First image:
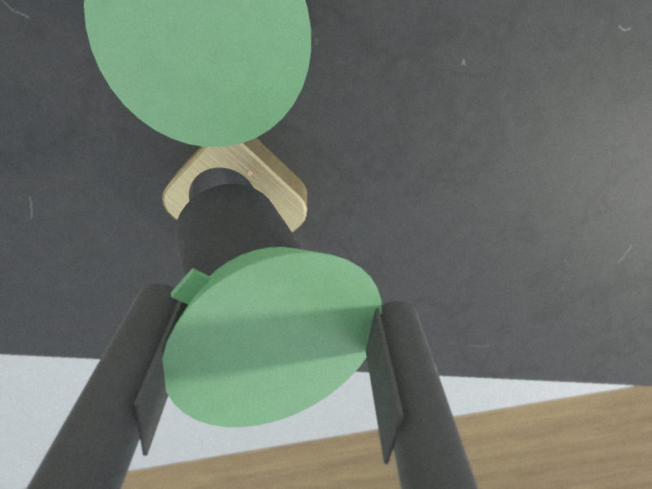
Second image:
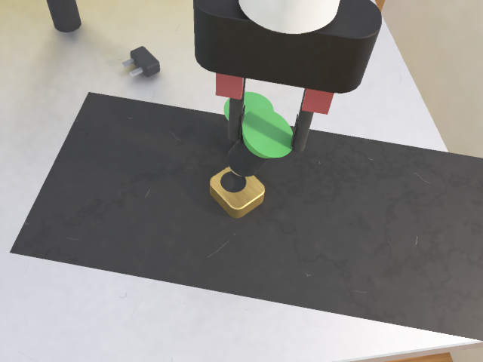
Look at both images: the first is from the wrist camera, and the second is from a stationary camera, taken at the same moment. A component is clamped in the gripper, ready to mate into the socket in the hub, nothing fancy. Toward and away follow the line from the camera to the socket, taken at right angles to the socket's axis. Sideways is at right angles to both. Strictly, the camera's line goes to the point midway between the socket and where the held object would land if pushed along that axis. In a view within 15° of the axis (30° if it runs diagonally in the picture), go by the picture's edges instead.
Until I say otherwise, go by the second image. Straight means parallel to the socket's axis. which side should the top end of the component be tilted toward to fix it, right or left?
left
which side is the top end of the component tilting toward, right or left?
right
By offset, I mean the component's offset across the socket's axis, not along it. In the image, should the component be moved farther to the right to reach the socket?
No
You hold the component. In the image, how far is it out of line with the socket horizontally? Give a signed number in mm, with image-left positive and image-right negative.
-5.7 mm
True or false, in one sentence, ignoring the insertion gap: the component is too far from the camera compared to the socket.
True, it is too far from the camera.
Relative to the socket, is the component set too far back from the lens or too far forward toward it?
Too far back from the lens, 3.8 mm.
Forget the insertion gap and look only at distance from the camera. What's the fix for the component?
Move it toward the camera.
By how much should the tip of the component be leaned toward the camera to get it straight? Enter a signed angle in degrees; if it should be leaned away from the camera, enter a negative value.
3.4°
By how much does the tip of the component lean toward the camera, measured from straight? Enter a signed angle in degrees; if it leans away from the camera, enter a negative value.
-3.4°
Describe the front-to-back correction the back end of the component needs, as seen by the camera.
Leaning away from the camera
